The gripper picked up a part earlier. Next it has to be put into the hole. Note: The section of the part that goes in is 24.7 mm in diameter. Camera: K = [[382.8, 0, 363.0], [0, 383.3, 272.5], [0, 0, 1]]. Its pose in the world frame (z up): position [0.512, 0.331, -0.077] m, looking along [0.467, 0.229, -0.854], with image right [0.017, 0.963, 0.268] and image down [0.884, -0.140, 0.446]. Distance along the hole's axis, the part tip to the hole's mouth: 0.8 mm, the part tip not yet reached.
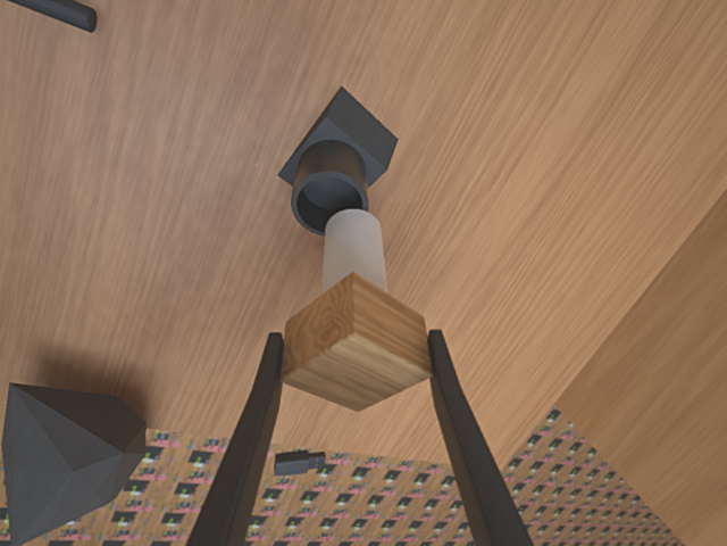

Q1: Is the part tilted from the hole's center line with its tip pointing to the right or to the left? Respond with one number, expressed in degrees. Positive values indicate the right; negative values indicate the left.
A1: -0.4
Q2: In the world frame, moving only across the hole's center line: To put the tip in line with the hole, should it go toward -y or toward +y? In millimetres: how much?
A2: 10 mm -y
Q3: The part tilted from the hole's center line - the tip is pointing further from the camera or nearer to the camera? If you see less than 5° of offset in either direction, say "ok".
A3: ok
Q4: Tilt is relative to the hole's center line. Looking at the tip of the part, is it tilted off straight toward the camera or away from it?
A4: Toward
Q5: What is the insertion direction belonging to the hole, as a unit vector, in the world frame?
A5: [-0.27, 0.24, -0.93]
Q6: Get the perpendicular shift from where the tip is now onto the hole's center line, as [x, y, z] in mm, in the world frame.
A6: [-12.4, -10.1, 1.0]
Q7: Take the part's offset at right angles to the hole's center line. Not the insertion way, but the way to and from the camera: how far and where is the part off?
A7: 12 mm too far from the camera
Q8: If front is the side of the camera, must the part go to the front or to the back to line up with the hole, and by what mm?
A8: To the front, 12 mm.
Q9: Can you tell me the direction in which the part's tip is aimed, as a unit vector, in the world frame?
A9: [-0.31, 0.23, -0.92]
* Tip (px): (353, 231)
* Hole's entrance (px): (329, 206)
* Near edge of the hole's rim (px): (329, 177)
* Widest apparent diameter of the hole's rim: 67 px
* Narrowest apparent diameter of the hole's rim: 56 px
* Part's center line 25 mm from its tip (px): (354, 272)
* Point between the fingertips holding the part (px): (355, 343)
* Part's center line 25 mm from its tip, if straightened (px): (353, 270)
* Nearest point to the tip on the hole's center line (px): (329, 207)
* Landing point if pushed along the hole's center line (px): (353, 230)
